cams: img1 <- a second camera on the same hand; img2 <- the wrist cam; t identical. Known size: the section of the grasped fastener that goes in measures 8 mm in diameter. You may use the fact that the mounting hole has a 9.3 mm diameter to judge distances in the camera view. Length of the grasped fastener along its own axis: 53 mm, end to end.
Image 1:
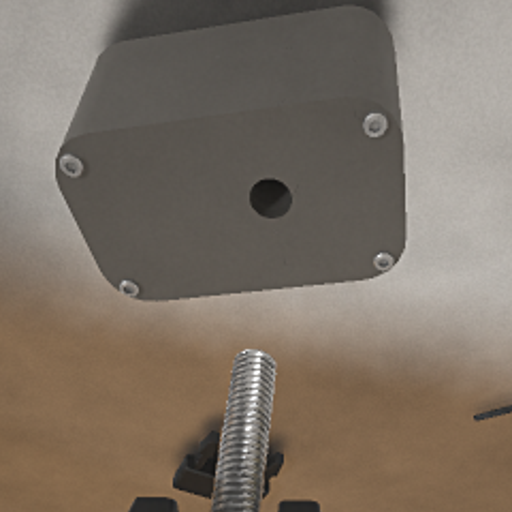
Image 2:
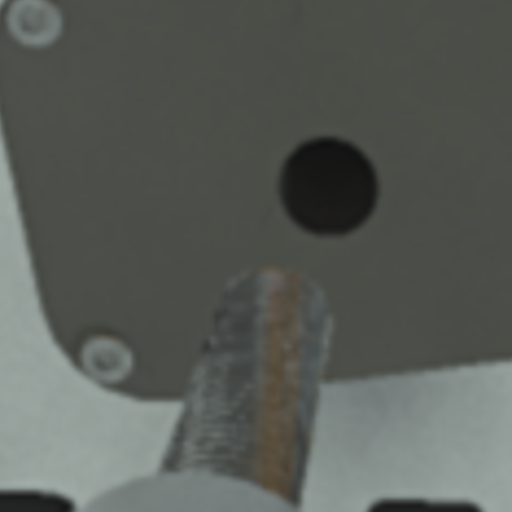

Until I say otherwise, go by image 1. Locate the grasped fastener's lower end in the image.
x=255, y=364

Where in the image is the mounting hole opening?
x=270, y=199

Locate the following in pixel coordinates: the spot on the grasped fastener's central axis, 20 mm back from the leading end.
x=243, y=451

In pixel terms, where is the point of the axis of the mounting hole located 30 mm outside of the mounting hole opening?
x=261, y=292

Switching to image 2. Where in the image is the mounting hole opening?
x=328, y=187

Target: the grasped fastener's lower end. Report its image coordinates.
x=274, y=319

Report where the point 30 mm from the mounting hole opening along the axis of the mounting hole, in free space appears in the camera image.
x=296, y=279

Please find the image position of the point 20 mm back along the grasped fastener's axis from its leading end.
x=246, y=426

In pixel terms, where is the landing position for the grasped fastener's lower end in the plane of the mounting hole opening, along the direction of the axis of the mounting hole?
x=330, y=166

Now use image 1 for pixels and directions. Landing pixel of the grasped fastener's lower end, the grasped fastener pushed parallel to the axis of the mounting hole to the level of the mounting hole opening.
x=270, y=207

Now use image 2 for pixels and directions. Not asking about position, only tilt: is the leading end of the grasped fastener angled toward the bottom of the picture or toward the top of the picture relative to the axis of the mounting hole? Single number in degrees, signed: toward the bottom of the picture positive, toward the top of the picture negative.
-1

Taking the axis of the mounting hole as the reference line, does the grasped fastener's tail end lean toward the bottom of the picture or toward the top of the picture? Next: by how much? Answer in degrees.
1° down

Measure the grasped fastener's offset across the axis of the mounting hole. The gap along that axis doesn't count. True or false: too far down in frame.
False

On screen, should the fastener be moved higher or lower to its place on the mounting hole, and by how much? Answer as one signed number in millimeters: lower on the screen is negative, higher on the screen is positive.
-2.0 mm

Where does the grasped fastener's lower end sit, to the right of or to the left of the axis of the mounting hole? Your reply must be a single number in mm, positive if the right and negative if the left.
0.2
